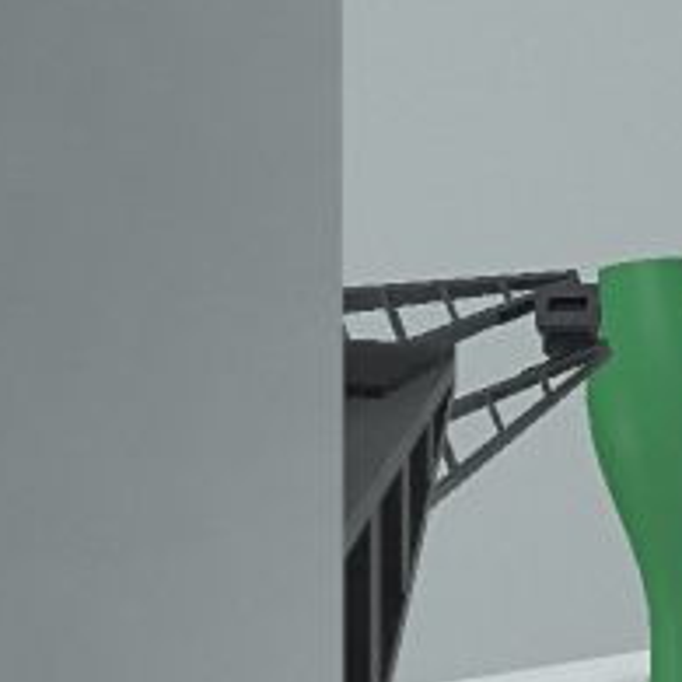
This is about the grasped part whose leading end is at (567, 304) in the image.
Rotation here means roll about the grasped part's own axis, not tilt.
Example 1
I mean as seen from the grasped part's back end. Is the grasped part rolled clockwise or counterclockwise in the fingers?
counterclockwise

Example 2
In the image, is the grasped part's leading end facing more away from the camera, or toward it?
toward
